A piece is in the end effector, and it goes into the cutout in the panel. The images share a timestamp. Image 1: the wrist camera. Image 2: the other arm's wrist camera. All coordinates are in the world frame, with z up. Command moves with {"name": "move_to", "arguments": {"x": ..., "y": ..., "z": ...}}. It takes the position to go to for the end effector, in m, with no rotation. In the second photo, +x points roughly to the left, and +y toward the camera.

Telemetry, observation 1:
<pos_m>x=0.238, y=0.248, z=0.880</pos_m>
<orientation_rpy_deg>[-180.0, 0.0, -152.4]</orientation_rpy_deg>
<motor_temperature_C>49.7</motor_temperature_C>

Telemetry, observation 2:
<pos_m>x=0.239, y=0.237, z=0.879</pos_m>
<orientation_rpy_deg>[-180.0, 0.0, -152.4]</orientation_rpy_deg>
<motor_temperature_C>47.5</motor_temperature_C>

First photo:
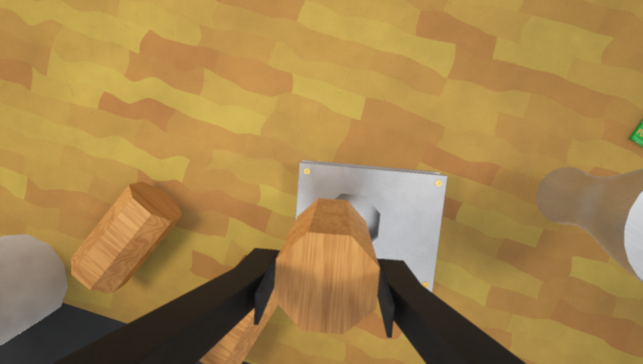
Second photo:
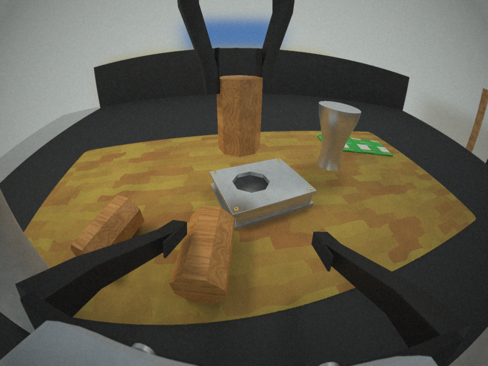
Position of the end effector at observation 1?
x=0.238, y=0.248, z=0.880
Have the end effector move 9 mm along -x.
{"name": "move_to", "arguments": {"x": 0.230, "y": 0.237, "z": 0.879}}
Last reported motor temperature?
47.5 C
